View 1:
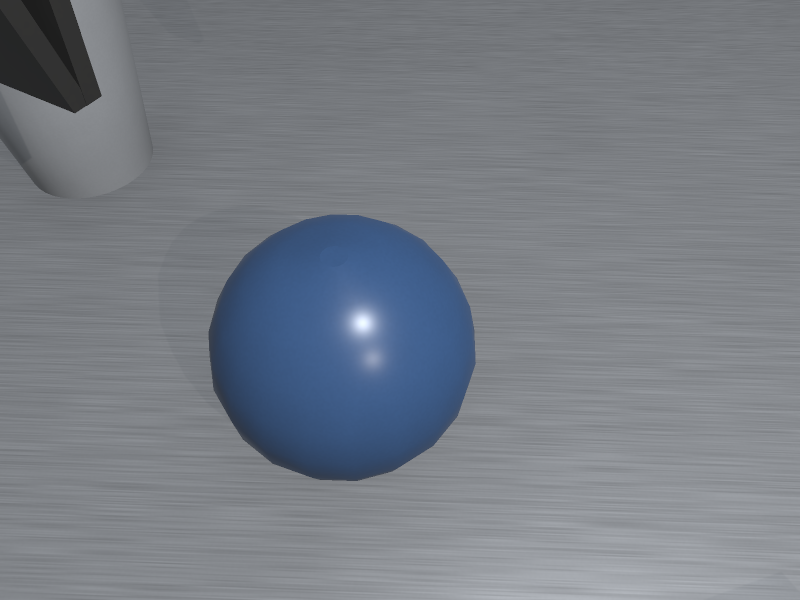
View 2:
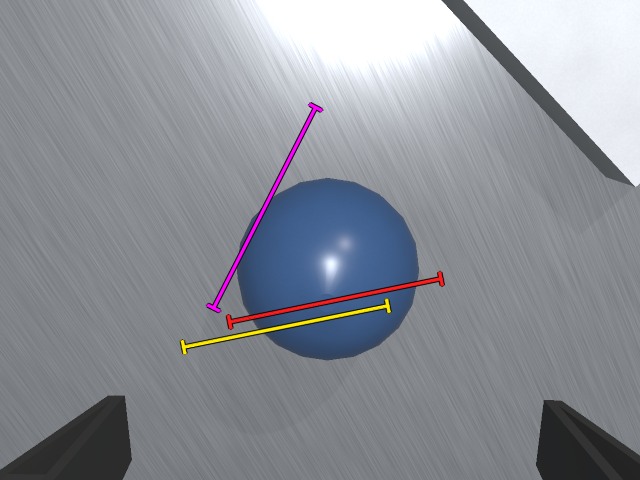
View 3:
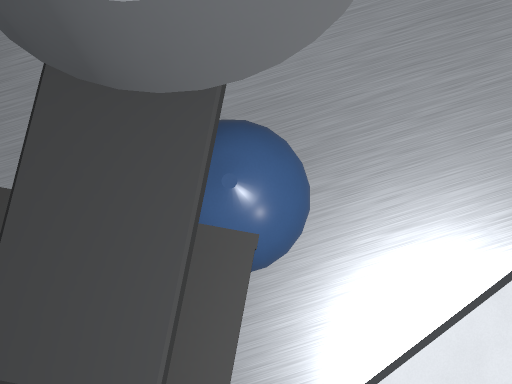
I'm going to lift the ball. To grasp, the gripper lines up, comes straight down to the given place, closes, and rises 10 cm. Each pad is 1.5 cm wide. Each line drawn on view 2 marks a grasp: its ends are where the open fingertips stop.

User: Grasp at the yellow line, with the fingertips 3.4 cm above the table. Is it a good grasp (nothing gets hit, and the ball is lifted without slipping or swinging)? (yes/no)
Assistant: no
